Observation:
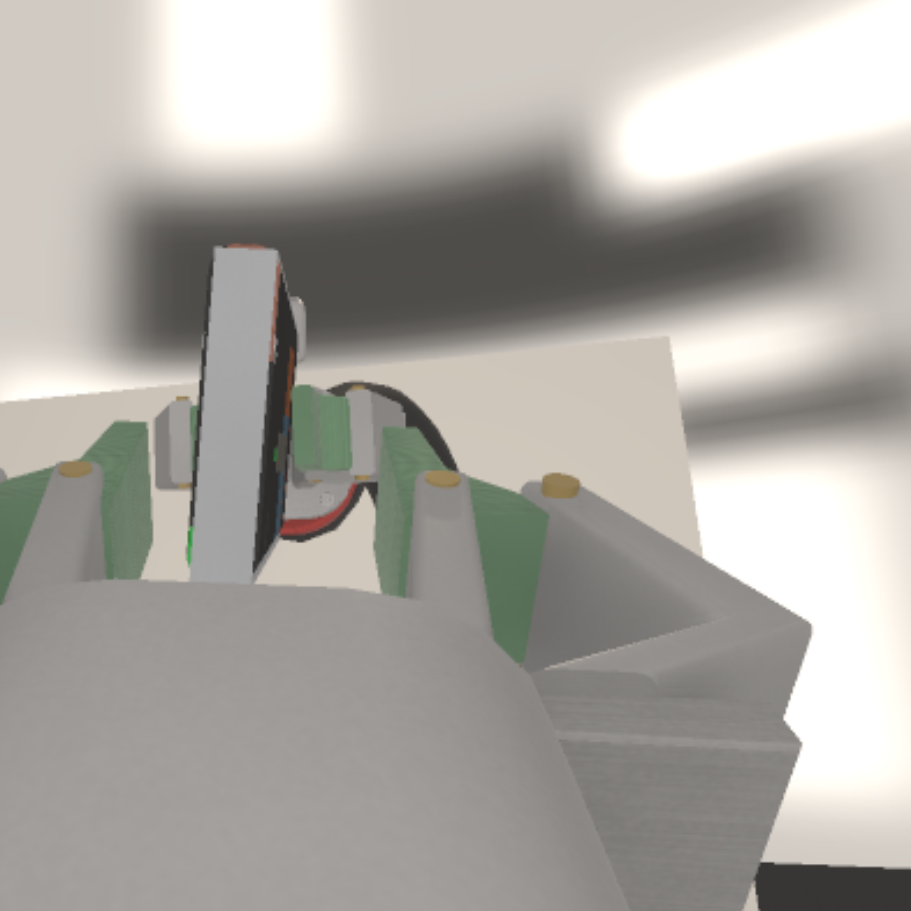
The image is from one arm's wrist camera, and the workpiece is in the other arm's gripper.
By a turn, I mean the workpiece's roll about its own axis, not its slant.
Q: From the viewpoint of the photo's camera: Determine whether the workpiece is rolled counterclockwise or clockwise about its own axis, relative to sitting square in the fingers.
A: Clockwise
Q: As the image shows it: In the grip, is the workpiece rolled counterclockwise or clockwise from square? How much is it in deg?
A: 7 deg clockwise
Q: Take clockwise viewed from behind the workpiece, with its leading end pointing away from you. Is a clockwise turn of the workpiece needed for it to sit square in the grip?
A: Yes
